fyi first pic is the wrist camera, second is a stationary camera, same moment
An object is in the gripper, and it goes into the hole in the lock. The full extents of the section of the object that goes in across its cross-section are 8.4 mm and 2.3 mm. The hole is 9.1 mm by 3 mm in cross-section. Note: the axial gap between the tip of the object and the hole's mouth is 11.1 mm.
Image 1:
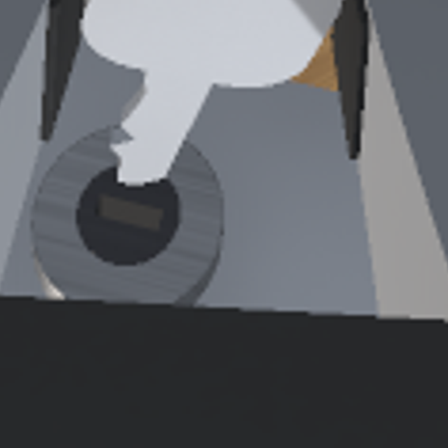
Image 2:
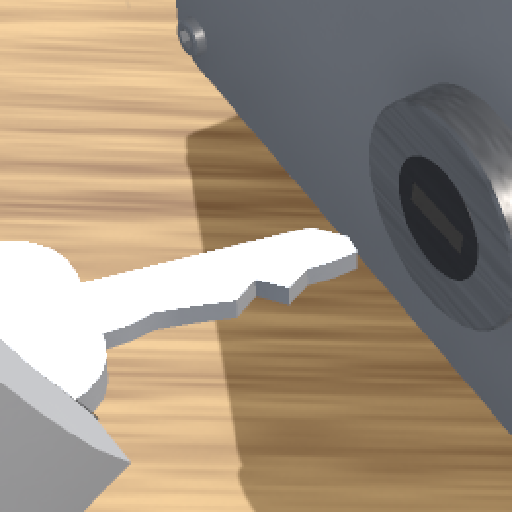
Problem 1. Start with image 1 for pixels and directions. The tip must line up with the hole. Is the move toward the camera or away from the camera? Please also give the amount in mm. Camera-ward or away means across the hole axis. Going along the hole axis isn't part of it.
away, 0.7 mm
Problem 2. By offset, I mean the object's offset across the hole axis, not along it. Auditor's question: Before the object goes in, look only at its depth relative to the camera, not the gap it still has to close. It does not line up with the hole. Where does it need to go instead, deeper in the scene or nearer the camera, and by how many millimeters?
Deeper in the scene, 0.7 mm
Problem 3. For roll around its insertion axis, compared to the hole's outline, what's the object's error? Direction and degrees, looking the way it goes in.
Counterclockwise 11°
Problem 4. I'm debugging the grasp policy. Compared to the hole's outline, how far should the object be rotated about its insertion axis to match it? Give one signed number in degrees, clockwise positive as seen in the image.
11°
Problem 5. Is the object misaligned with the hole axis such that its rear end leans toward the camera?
yes
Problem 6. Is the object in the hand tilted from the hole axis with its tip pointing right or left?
left
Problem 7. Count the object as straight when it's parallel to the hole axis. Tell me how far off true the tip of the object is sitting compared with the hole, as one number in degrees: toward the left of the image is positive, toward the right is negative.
13°
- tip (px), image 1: x=128, y=175
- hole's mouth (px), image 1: x=128, y=212
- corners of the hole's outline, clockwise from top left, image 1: x=100, y=194, x=163, y=210, x=157, y=231, x=93, y=214
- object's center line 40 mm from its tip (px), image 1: x=207, y=9
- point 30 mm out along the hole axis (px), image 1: x=129, y=88
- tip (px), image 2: x=352, y=252
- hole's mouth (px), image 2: x=437, y=217
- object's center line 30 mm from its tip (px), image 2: x=72, y=322
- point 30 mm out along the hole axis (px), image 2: x=197, y=331
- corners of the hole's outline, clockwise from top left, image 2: x=414, y=181, x=463, y=236, x=460, y=254, x=411, y=200
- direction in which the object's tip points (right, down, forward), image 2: [0.93, -0.19, 0.32]
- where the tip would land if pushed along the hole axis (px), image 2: x=437, y=212
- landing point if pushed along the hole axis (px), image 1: x=127, y=217
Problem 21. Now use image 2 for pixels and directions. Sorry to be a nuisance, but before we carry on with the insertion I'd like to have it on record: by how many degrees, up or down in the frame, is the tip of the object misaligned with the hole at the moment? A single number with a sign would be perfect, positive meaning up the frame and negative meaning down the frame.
-11°
